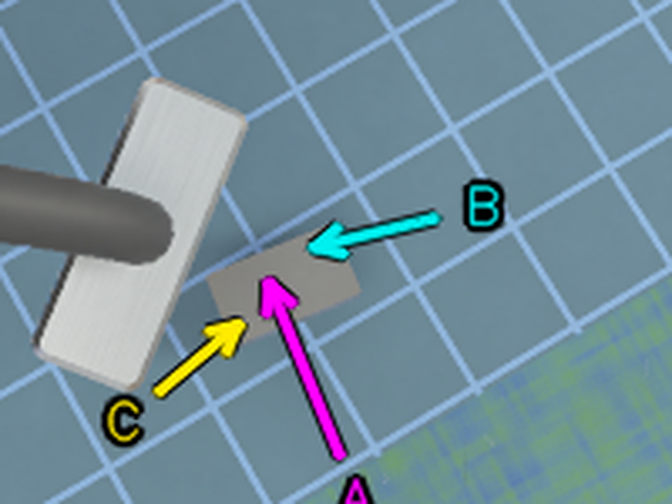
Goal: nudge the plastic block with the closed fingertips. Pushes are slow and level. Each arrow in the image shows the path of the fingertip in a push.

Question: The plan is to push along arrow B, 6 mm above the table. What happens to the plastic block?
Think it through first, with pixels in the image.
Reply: The push goes from (434, 218) to (314, 247).
In the image, it goes mostly left.
The center of mass is at (284, 286).
The push's line passes above the center of mass.
Pushing left, above the center of mass, turns it counterclockwise.
Answer: It slides, and turns counterclockwise by about 15° (seen from above).
